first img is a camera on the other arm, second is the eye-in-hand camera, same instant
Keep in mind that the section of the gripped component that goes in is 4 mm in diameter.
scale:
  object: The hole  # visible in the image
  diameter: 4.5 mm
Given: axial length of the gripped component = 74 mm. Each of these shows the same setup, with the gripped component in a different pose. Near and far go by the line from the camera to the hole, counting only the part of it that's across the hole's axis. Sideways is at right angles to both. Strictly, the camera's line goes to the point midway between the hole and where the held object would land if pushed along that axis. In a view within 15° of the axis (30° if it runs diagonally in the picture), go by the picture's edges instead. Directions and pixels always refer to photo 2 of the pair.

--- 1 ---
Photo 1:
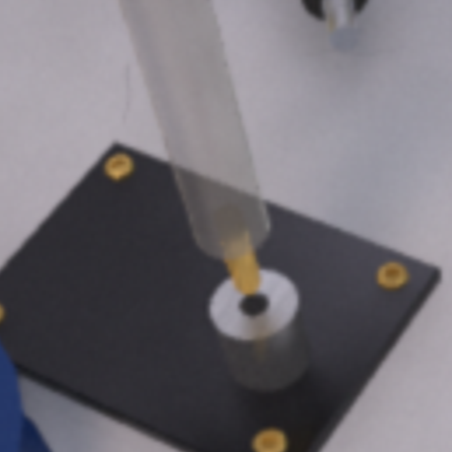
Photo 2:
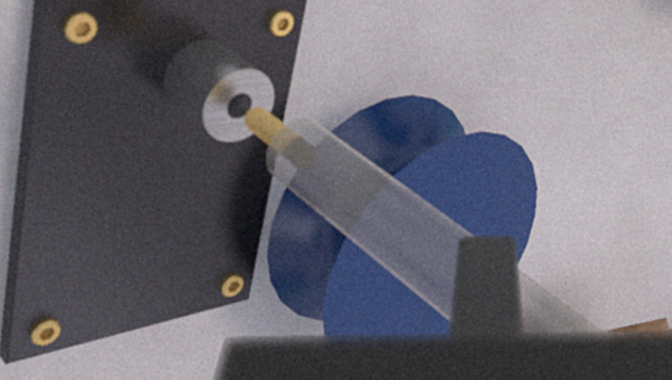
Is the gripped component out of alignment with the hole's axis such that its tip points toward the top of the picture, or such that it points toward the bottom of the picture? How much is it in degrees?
0°
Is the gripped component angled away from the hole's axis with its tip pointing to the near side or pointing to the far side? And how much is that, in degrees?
0°
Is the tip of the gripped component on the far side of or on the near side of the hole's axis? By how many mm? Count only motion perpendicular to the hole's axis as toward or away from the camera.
0.0 mm
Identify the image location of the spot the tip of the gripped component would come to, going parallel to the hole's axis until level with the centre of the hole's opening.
(239, 105)

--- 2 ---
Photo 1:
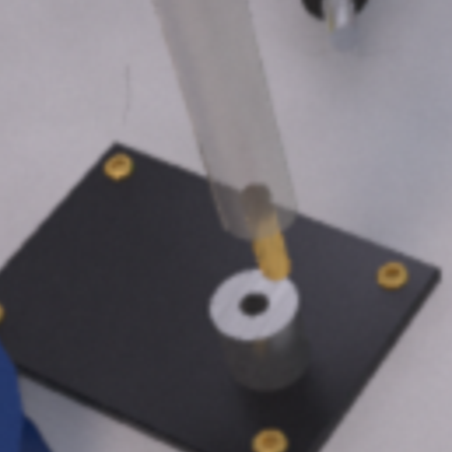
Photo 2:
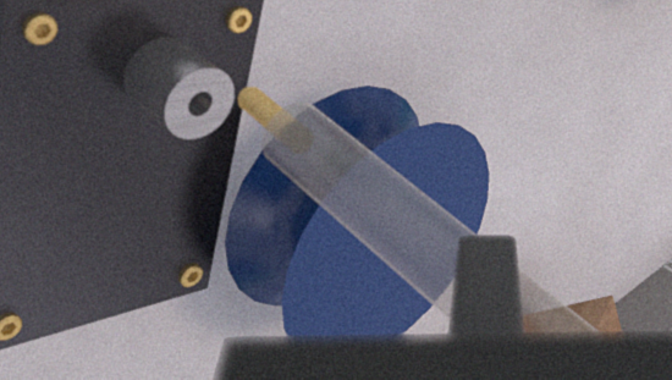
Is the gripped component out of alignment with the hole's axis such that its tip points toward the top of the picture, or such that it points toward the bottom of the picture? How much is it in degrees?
up, 3°
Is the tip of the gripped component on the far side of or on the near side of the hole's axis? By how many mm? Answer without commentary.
near side, 3.4 mm
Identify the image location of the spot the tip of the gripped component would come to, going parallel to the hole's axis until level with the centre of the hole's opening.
(208, 68)

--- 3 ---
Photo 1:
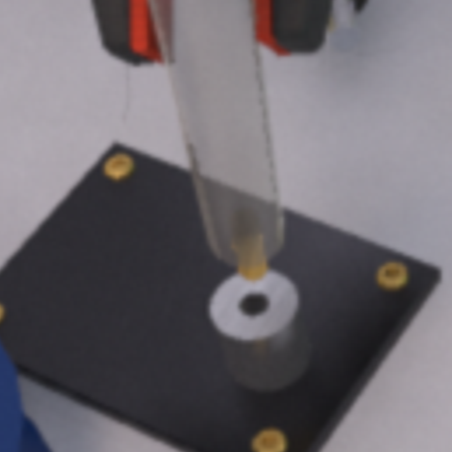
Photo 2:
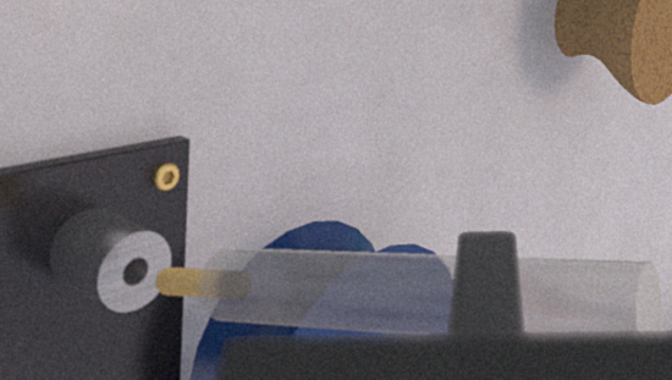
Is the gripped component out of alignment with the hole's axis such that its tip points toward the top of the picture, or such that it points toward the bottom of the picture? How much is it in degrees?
down, 17°
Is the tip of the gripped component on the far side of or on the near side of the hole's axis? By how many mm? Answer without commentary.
near side, 1.2 mm
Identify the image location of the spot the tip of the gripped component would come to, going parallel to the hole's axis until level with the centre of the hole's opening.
(132, 265)

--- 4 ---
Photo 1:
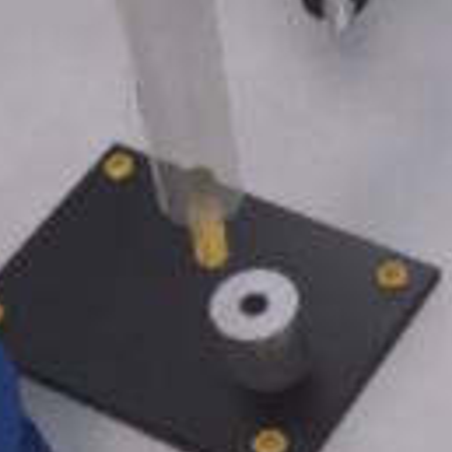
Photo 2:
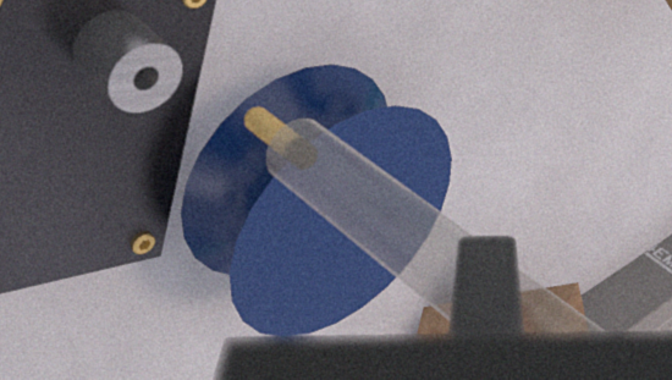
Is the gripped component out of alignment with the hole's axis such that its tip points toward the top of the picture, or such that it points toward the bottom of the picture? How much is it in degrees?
down, 3°
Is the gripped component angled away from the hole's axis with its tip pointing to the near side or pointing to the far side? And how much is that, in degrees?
far side, 5°
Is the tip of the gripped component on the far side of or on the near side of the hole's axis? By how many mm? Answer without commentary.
far side, 3.8 mm
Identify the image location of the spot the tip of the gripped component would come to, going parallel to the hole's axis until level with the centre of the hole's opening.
(190, 60)
